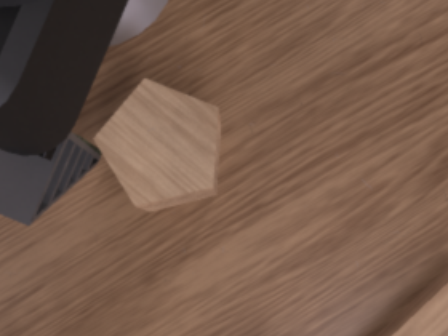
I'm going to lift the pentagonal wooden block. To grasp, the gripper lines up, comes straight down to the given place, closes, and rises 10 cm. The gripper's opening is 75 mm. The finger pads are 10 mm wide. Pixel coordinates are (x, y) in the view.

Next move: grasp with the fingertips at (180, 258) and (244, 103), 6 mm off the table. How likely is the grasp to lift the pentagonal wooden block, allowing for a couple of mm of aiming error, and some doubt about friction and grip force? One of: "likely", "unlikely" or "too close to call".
too close to call
